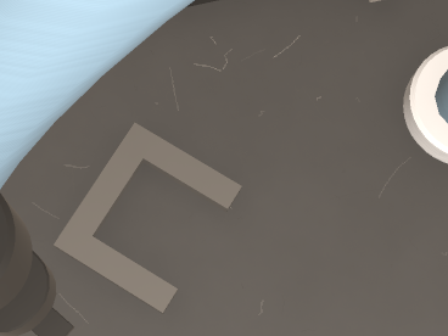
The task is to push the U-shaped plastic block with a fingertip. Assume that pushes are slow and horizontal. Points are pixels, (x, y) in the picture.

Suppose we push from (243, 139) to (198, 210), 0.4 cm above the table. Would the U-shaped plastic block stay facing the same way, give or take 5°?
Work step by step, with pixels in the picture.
In the picture, it goes mostly down.
The center of mass is at (137, 210).
The push's line passes right of the center of mass.
Pushing down, right of the center of mass, turns it clockwise.
Answer: No.
